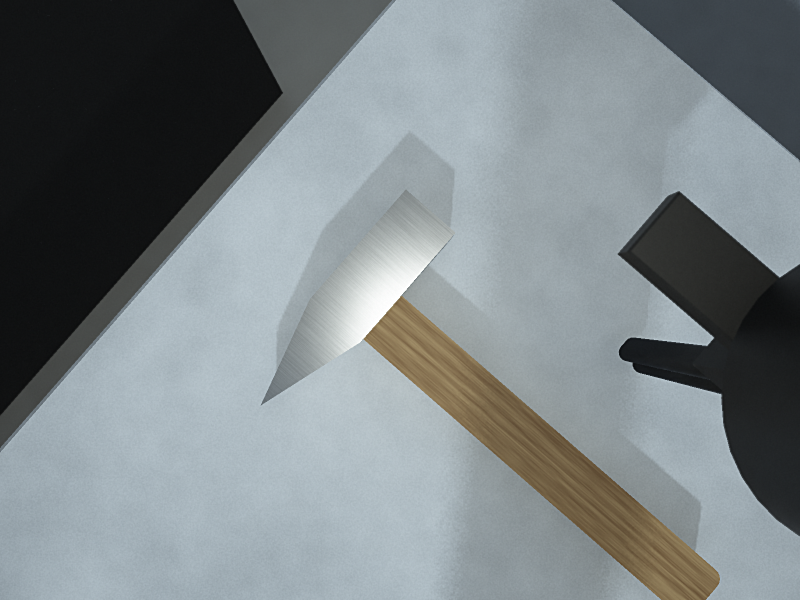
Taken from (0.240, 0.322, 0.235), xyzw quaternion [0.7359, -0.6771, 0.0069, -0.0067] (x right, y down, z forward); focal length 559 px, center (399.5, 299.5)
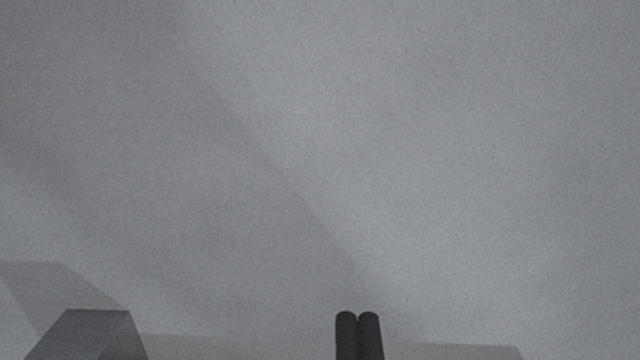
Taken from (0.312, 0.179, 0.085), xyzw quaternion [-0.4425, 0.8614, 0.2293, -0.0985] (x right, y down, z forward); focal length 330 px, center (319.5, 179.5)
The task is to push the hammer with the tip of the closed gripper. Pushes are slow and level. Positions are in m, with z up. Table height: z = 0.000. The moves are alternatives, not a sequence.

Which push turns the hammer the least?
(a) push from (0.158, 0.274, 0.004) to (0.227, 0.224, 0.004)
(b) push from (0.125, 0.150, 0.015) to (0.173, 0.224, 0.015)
(b)

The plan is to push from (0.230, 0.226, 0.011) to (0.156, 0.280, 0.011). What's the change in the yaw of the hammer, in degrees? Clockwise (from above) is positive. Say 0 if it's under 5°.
29

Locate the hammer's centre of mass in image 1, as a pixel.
(382, 306)

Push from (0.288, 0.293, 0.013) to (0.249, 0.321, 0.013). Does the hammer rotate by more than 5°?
No.

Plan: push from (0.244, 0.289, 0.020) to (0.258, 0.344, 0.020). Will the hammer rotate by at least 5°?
Yes

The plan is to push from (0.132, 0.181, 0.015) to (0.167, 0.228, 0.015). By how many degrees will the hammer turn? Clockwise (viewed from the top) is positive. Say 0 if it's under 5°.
0

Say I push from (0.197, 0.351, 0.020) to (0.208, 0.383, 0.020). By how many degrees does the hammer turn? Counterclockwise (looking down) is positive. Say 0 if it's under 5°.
-16

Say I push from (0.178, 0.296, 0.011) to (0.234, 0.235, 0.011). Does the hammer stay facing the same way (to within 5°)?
No.

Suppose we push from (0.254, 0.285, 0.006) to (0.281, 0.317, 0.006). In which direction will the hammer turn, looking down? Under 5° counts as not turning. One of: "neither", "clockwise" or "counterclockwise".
counterclockwise
